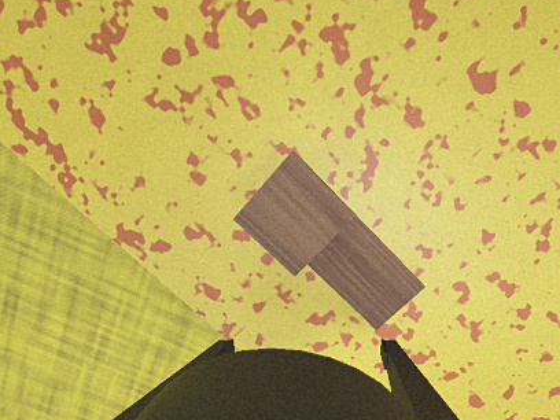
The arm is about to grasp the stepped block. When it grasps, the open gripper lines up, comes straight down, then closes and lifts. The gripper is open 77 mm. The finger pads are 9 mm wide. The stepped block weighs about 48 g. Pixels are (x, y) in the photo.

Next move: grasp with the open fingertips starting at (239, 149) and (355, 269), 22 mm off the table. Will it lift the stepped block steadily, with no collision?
Yes.
